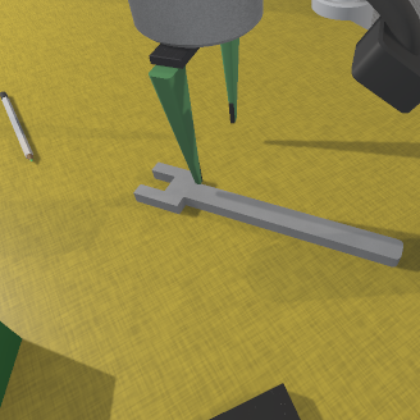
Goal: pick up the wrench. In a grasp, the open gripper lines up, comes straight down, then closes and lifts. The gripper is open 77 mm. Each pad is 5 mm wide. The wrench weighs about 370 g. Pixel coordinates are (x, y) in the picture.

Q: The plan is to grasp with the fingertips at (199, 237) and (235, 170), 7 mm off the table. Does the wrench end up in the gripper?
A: Yes
